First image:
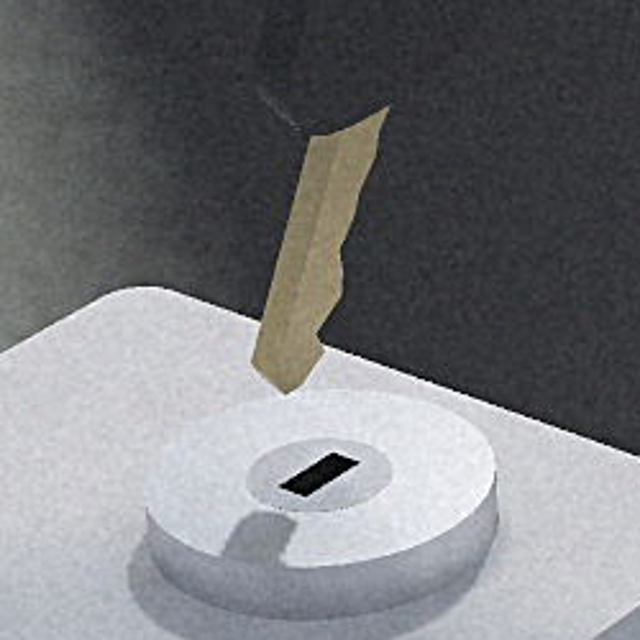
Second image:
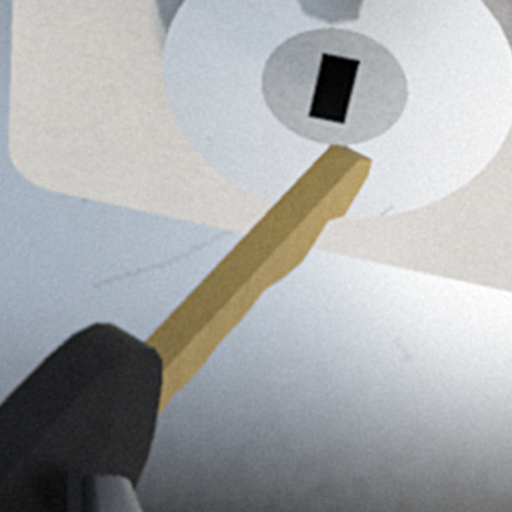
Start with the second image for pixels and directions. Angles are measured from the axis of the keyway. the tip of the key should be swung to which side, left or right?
left
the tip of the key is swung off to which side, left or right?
right
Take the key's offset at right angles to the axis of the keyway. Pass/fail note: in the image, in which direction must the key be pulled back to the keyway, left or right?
Left
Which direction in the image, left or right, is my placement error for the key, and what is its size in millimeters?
Right, 3.5 mm
